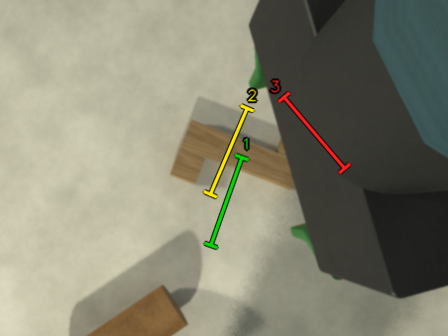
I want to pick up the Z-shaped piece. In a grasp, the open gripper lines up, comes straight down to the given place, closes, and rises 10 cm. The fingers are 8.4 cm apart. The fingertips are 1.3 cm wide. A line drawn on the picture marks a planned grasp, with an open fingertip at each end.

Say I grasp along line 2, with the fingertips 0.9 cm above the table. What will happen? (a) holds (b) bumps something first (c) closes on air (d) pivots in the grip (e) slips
a
